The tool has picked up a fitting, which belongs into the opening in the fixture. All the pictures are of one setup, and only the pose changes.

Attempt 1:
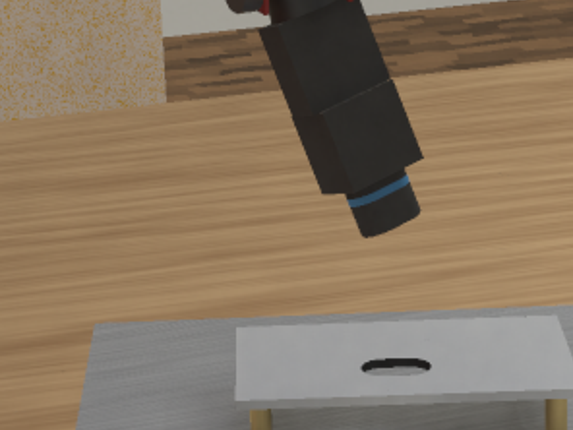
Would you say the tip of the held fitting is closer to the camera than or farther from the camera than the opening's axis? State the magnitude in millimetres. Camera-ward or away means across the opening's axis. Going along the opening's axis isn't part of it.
8.7 mm farther
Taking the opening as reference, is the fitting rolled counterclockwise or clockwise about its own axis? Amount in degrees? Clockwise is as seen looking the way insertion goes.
30 degrees counterclockwise
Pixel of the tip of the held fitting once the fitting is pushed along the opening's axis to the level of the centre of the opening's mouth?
(395, 353)
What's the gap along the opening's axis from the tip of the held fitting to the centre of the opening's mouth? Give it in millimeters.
32.2 mm

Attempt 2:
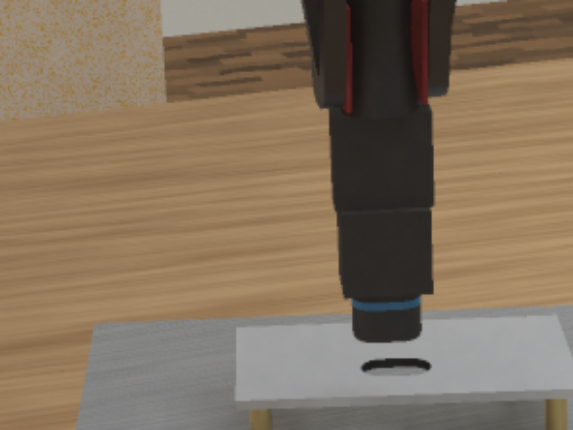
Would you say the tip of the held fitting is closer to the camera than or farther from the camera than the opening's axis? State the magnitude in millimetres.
5.9 mm closer
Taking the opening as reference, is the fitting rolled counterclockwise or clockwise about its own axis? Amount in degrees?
2 degrees counterclockwise
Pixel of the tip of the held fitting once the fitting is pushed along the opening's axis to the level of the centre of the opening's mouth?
(388, 376)
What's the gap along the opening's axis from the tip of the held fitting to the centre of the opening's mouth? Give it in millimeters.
10.4 mm

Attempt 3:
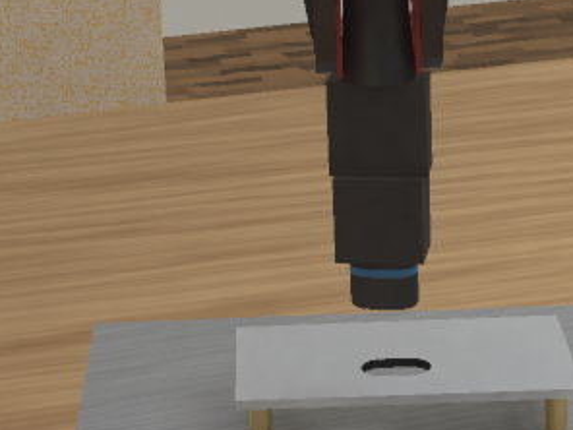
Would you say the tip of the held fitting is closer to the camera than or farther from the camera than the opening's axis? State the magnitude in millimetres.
0.3 mm closer
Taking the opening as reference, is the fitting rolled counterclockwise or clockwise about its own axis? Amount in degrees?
11 degrees clockwise
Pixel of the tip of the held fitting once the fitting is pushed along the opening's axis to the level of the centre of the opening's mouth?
(386, 367)
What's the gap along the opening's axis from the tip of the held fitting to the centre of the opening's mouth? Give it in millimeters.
16.2 mm

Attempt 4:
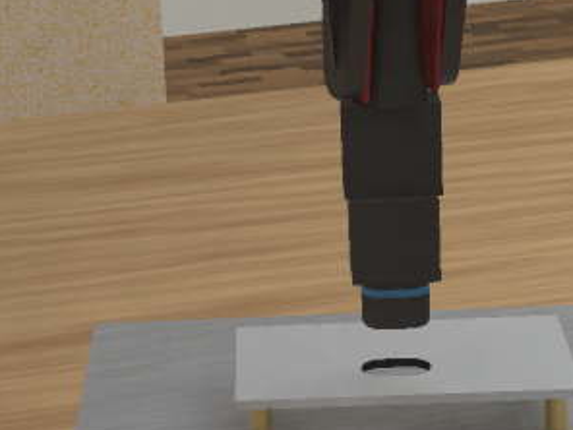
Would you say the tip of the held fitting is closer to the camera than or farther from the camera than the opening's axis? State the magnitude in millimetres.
2.7 mm farther
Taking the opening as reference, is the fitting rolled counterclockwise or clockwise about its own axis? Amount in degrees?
0 degrees
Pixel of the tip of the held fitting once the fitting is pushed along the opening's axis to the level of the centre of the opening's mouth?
(397, 362)
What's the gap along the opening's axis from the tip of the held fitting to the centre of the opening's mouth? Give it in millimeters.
10.3 mm

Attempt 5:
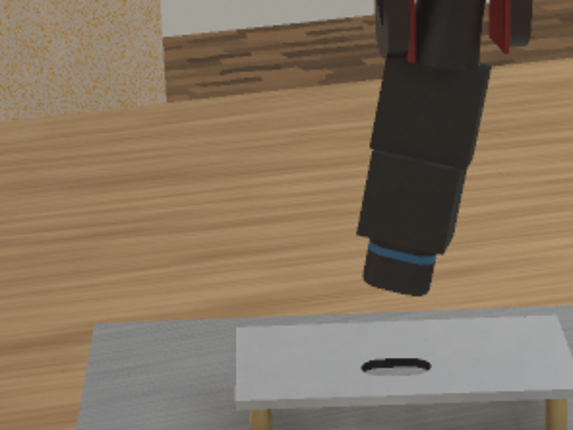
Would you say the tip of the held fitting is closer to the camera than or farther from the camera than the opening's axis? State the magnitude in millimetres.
3.0 mm closer
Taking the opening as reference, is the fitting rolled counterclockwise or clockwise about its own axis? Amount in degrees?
14 degrees clockwise
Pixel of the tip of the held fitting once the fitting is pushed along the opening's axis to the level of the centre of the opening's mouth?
(397, 371)
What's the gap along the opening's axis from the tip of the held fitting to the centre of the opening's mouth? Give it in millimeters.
21.4 mm

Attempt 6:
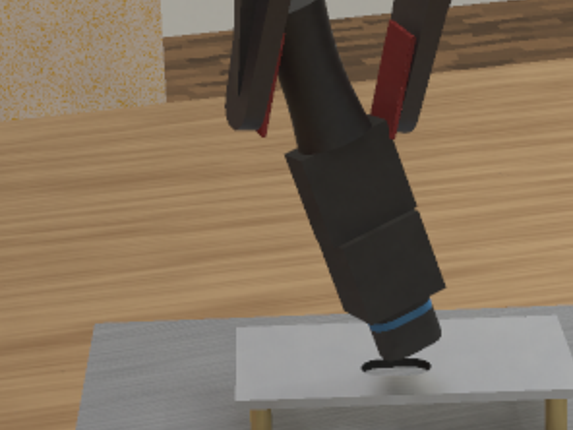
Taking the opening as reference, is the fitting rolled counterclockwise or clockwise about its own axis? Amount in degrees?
23 degrees counterclockwise
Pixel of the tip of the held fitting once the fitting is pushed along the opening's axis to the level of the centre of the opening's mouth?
(412, 366)
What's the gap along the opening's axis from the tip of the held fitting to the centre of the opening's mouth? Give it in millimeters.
5.2 mm

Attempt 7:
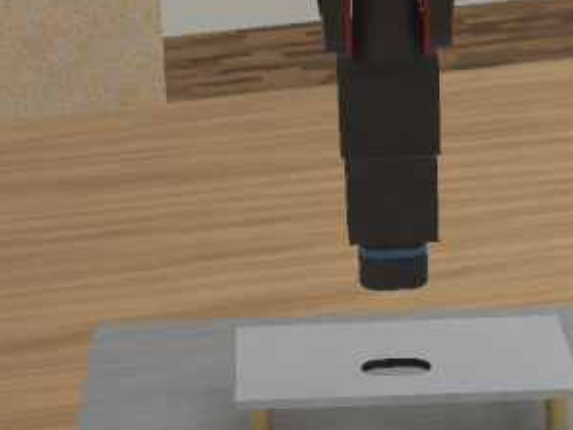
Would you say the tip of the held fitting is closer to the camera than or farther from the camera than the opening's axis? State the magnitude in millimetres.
0.0 mm
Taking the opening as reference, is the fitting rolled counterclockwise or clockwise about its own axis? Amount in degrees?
0 degrees
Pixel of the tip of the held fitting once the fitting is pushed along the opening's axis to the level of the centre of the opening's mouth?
(396, 367)
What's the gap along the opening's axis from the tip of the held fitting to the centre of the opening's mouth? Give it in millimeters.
20.9 mm

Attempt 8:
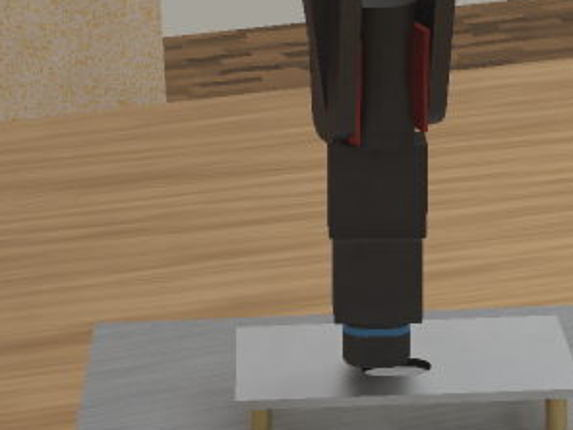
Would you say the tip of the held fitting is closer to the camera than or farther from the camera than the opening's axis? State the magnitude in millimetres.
1.6 mm farther
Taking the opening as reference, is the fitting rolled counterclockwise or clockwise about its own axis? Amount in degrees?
0 degrees
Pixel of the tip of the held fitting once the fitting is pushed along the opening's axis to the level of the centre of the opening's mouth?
(376, 364)
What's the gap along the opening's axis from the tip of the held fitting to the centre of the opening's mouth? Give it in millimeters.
1.3 mm
